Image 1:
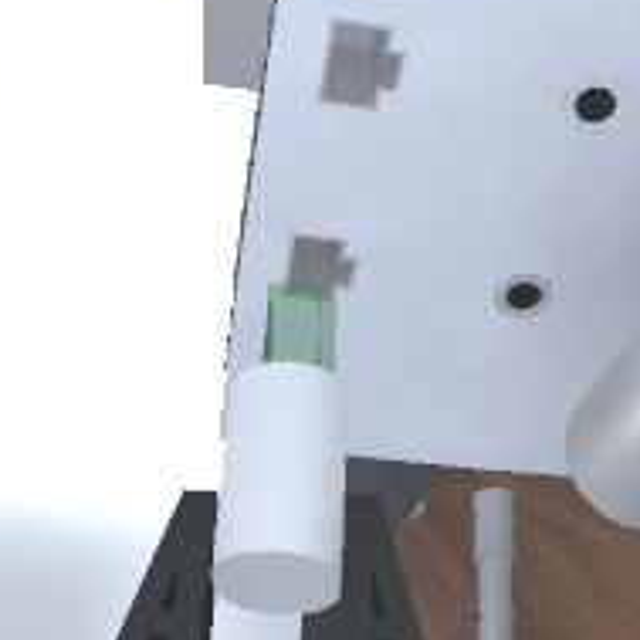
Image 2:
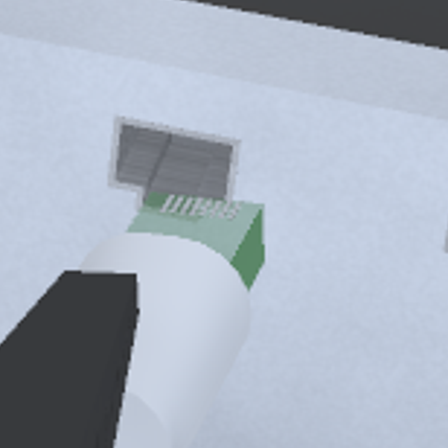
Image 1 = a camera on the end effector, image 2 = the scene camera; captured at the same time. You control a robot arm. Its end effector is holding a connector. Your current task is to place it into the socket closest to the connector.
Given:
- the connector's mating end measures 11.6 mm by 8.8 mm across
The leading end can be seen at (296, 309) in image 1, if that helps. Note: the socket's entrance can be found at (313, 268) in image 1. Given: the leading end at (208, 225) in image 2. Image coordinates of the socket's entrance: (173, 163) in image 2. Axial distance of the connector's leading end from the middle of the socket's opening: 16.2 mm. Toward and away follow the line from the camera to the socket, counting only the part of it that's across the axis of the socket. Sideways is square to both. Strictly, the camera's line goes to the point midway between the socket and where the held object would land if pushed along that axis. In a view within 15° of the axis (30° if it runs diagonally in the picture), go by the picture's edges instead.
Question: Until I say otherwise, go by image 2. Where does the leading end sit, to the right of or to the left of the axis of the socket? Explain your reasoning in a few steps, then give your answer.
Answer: Leading end at (208, 225), socket at (173, 163)
Gap along the axis ≈ 16.2 mm
Pushed straight in, it lands at (238, 152)
Its miss has a component of 55.4 px to the right
Scale that way ≈ 9.41 px/mm
Offset = 55.4 / 9.41 = 5.9 mm
Answer: Right
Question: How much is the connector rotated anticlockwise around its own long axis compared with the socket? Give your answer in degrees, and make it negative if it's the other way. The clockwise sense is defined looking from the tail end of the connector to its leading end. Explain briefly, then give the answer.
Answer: Across its leading end, its midline runs from (153, 219) to (264, 232)
Matched to the socket, that would run from (153, 212) to (263, 239)
So it's rolled about 9° anticlockwise
Answer: 9
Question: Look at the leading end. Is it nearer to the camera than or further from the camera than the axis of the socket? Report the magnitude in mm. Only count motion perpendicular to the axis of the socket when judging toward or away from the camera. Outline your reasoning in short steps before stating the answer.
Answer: Image 2: leading end at (208, 225), socket at (173, 163)
Image 1: leading end at (296, 309), socket at (313, 268)
Let g be the gap along the axis, d the offset away from image 2's camera, and s the offset to the right in image 2
s ≈ 5.9 mm
In image 2 it looks 4.3 mm out along the axis: 0.5 g + 0.86 d - 0.02 s = 4.3
In image 1 it looks -2.1 mm across the axis (right is positive): 0.94 d + 0.34 s = -2.1
Solving: g = 16.3 mm, d = -4.4 mm
Answer: Nearer, 4.4 mm
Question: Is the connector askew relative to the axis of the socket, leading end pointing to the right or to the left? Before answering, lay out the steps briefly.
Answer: Leading end at (208, 225)
20 mm back along its center line: (149, 325)
If it were straight, that would be at (167, 328)
The difference has a component of 17.1 px to the left
At about 10.68 px/mm, that's 17.1 / 10.68 = 1.6 mm
Its tail end leans asin(1.6 / 20) = 5° that way, so its leading end points to the right
Answer: Right
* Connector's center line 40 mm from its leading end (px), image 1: (277, 576)
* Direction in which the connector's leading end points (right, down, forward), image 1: [0.02, -0.70, 0.71]
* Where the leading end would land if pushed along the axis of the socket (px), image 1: (301, 232)
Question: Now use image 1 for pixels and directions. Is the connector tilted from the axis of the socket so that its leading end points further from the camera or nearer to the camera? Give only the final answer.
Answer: Nearer
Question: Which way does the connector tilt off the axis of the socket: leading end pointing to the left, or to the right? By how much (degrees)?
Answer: 0 degrees
